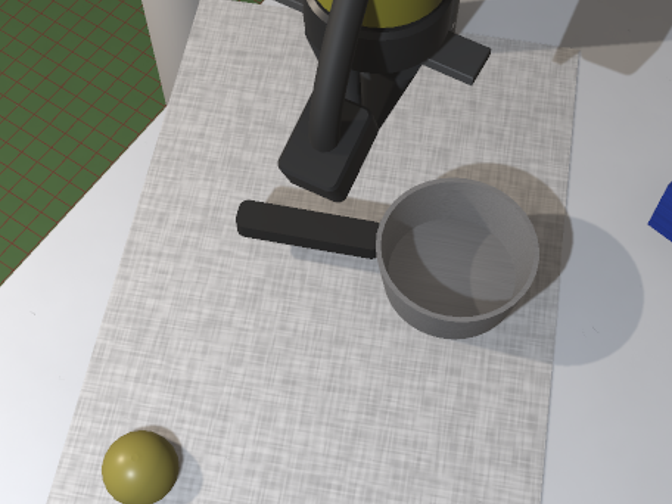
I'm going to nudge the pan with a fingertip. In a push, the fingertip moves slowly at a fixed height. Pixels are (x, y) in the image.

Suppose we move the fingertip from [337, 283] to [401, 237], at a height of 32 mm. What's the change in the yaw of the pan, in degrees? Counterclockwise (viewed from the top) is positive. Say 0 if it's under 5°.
-23
